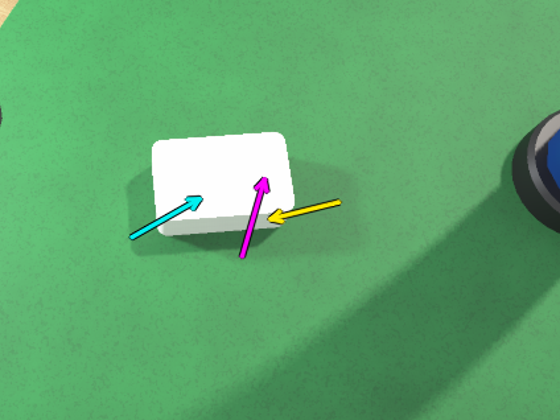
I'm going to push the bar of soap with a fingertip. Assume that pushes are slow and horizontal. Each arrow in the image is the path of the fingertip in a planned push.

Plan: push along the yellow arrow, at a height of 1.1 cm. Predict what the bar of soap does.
It slides, and turns clockwise by about 15° (seen from above).
